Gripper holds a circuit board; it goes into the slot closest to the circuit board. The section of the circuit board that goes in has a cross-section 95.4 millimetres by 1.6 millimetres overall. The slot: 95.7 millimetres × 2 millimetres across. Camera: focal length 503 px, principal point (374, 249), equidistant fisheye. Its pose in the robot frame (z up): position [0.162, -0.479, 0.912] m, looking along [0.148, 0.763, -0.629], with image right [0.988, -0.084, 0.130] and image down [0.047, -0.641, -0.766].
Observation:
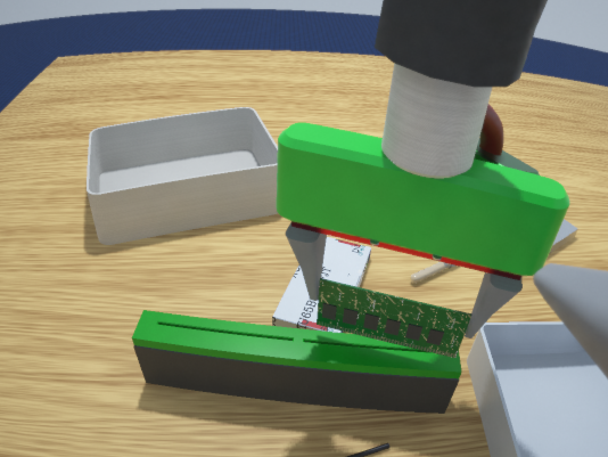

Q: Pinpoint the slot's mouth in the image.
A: (374, 346)

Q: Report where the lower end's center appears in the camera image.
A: (385, 341)

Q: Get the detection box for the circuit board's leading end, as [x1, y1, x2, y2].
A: [319, 323, 452, 357]

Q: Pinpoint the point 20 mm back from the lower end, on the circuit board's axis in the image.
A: (390, 320)

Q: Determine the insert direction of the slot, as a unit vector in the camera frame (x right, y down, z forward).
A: [-0.13, 0.77, 0.63]

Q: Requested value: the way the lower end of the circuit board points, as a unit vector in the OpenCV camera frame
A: [-0.13, 0.77, 0.63]

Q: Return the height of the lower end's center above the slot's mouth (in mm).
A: 8.2

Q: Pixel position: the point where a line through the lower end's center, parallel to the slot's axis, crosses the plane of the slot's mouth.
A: (384, 348)

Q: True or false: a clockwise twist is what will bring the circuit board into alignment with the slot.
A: False

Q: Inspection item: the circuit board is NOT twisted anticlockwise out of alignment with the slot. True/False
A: True

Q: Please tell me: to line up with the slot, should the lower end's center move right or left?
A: left

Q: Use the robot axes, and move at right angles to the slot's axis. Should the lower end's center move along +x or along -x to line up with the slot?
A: -x

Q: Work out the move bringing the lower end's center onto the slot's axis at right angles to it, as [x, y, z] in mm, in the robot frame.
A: [-6.4, 1.6, 0.0]

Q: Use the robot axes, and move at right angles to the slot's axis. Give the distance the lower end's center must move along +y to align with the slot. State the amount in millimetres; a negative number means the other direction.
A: 1.6

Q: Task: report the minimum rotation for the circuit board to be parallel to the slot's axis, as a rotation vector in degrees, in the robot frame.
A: [0, 0, 0]
